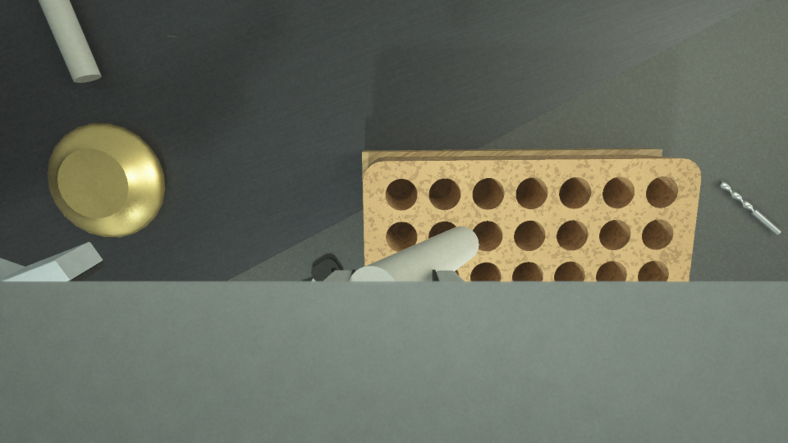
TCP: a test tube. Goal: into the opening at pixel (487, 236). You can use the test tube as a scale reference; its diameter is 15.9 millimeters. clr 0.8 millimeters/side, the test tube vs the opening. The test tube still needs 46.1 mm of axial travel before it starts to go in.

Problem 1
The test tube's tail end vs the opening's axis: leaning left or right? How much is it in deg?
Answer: Left, 23°

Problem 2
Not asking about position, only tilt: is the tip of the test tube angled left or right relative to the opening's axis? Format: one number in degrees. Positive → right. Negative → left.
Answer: +23

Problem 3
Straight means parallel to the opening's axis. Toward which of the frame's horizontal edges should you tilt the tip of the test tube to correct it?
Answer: Toward the top edge

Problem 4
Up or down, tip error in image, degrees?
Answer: Down 4°

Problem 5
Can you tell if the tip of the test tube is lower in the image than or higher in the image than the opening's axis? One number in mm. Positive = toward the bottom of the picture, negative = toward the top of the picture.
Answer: -7

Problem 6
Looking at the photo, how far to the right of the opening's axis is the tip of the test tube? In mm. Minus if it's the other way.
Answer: -21

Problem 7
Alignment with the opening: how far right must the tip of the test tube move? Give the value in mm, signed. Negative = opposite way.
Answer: +21

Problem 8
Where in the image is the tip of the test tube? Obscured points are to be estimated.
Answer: (461, 243)

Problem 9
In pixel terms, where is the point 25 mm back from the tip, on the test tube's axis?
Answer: (445, 252)

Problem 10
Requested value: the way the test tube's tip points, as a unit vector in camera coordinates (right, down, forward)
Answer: [0.40, -0.11, 0.91]

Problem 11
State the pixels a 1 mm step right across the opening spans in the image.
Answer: 1.8

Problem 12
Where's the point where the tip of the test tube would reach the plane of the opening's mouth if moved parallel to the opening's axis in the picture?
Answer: (449, 223)

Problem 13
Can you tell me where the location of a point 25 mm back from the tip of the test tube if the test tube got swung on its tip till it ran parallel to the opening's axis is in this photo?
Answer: (471, 258)

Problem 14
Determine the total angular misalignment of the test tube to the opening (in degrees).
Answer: 24°
